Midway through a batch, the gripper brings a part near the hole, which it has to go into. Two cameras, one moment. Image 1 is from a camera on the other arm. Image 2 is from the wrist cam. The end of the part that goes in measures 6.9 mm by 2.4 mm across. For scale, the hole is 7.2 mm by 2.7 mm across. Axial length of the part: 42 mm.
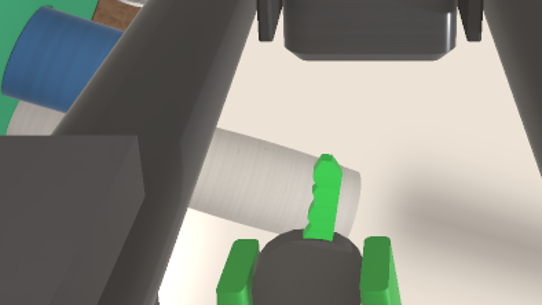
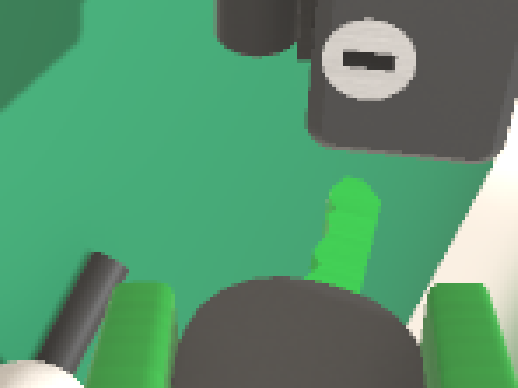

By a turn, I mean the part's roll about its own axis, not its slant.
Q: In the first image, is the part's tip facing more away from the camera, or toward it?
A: toward
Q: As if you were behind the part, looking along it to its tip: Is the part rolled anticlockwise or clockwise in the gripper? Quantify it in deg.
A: clockwise, 8°
